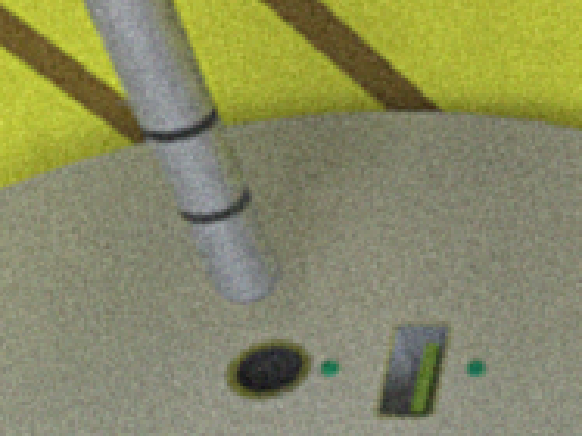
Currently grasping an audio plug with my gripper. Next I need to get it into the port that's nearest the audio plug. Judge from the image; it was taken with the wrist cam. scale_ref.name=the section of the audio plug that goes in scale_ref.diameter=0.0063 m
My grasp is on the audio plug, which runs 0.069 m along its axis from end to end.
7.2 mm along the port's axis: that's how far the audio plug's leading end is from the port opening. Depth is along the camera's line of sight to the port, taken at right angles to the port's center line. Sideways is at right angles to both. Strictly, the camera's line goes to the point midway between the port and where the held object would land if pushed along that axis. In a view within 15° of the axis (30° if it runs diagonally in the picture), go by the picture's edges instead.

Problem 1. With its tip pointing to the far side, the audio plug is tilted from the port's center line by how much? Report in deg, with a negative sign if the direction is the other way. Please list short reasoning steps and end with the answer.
Tip at x=252, y=288
20 mm back along its center line: x=163, y=80
If it were straight, that would be at x=170, y=87
The difference has a component of 9.1 px to the far side
At about 6.67 px/mm, that's 9.1 / 6.67 = 1.4 mm
Its tail end leans asin(1.4 / 20) = 4° that way, so its tip points to the near side
So: -4

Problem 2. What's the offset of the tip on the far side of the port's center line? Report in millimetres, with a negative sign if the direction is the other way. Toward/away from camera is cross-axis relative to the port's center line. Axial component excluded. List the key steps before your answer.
Tip at x=252, y=288, port at x=269, y=369
Gap along the axis ≈ 7.2 mm
Pushed straight in, it lands at x=276, y=347
Its miss has a component of 19.0 px to the far side
Scale that way ≈ 6.7 px/mm
Offset = 19.0 / 6.7 = 2.8 mm
So: 2.8

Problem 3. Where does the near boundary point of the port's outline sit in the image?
x=277, y=391

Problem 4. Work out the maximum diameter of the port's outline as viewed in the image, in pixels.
70 px

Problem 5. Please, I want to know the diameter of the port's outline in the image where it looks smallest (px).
45 px

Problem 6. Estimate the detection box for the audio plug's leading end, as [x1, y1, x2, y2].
[229, 274, 275, 303]

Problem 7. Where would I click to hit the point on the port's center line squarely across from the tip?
x=244, y=311
